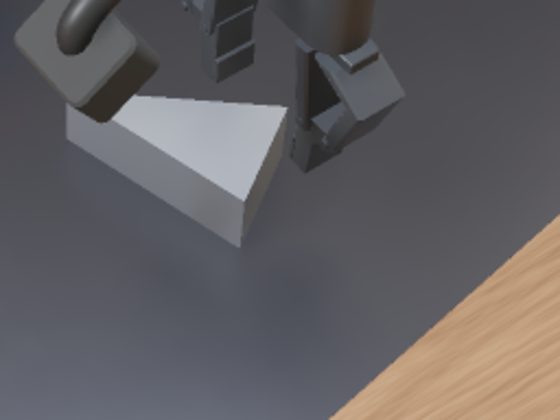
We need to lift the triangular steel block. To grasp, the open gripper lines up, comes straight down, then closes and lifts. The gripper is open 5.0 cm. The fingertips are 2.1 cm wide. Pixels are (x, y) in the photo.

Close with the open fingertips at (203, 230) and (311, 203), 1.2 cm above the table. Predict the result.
It slips out of the fingers as they lift.
